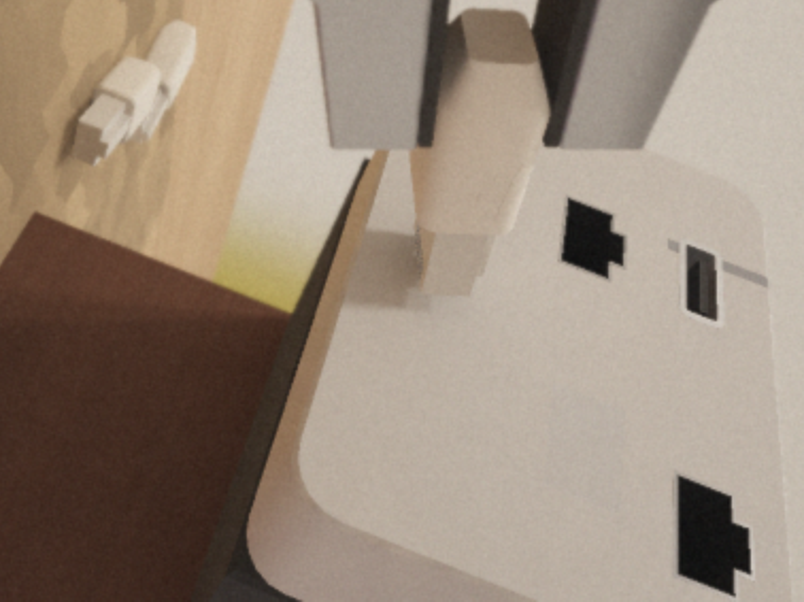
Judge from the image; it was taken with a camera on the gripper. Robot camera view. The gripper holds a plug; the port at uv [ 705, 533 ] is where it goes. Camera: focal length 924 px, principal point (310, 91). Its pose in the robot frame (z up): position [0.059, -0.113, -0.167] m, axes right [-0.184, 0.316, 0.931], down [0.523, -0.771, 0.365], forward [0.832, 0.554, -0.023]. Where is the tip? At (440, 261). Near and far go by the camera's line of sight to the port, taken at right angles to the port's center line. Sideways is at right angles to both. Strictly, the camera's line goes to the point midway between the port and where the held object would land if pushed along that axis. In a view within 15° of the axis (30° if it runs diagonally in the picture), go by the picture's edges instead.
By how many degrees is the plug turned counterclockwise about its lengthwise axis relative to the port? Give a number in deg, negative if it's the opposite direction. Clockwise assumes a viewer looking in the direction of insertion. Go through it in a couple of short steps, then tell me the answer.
Across its tip, its midline runs from (409, 260) to (472, 262)
Matched to the port, that would run from (409, 253) to (472, 269)
So it's rolled about 16° counterclockwise
Answer: 16
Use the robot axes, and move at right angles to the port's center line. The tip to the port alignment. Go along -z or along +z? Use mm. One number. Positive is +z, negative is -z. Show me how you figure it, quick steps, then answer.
Move down in the image ≈ 45.5 mm, along [-0.09, -0.53, 0.84]
Move farther from the camera ≈ 2.8 mm, along [0.15, 0.83, 0.54]
z: 45.5 × 0.84 + 2.8 × 0.54 = 39.7 mm
Answer: 39.7
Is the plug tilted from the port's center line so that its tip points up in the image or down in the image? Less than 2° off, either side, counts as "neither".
Down
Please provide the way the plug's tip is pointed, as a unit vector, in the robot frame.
[0.96, -0.21, 0.20]
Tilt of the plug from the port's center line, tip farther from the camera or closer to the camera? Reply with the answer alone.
Farther
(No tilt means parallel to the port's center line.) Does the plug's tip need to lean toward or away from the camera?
It needs to lean toward the camera.
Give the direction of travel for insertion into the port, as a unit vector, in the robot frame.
[0.98, -0.17, 0.00]
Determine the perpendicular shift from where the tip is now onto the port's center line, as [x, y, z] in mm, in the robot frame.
[-3.9, -21.7, 39.9]
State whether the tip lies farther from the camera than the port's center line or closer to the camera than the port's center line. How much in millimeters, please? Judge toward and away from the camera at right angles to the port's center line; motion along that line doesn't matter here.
Closer, 2.8 mm
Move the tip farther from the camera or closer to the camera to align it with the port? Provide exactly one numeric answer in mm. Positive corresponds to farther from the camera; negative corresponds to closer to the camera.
2.8
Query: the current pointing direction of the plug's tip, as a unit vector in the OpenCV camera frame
[-0.06, 0.73, 0.68]
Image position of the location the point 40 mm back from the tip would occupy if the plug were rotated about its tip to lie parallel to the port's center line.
(566, 68)
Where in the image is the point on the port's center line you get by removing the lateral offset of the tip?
(716, 527)
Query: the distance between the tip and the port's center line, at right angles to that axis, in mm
45.6 mm
